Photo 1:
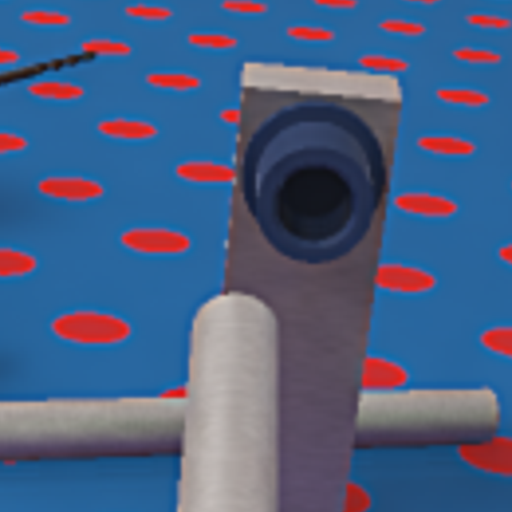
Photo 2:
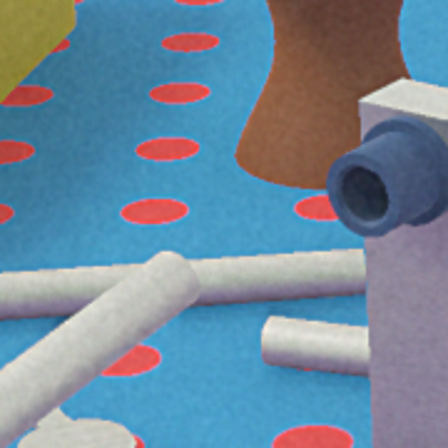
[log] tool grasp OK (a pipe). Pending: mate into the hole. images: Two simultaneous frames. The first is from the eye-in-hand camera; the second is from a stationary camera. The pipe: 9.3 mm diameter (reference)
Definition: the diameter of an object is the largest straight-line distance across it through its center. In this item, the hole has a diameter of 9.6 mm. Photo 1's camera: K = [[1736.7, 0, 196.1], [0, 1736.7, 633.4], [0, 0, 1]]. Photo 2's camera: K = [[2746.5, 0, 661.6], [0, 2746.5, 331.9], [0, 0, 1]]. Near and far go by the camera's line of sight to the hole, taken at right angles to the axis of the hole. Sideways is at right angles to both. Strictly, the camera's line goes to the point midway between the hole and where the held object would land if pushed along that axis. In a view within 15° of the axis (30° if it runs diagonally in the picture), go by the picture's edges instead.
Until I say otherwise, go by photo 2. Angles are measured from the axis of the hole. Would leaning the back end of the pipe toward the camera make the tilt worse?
No
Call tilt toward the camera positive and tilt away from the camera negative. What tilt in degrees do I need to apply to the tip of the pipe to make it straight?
-3.8°
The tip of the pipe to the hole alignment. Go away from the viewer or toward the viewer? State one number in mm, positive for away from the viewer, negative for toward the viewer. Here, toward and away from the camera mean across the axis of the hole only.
-9.0
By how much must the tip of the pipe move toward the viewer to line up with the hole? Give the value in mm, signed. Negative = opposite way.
9.0
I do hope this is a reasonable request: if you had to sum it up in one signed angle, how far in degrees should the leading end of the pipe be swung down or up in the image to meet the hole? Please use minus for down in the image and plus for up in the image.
-6.7°
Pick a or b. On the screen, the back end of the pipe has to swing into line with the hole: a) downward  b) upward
b
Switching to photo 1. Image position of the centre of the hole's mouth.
(315, 206)
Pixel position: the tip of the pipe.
(235, 332)
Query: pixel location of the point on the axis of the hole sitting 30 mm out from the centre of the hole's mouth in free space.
(320, 291)
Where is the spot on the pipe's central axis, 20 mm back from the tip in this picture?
(231, 434)
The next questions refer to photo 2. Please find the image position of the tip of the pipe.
(176, 277)
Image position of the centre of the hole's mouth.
(362, 195)
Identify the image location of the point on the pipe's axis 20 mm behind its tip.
(94, 339)
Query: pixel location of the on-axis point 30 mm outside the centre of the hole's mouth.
(249, 257)
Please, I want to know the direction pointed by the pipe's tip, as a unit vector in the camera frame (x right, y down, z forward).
[0.49, -0.48, 0.73]
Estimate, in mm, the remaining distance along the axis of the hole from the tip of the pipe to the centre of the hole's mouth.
37.2 mm
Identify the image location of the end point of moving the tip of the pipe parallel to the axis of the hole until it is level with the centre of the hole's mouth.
(318, 200)
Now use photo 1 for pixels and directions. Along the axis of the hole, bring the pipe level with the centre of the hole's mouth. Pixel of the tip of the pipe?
(240, 221)
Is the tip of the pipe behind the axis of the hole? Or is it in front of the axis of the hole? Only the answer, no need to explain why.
Behind
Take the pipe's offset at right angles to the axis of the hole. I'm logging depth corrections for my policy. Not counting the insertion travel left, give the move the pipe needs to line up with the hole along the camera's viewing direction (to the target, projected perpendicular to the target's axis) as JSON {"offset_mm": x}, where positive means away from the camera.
{"offset_mm": -1.7}
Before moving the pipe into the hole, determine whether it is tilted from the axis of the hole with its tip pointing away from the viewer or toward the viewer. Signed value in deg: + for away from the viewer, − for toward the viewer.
-7.7
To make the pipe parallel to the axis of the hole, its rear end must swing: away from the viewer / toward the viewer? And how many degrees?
7.7° toward
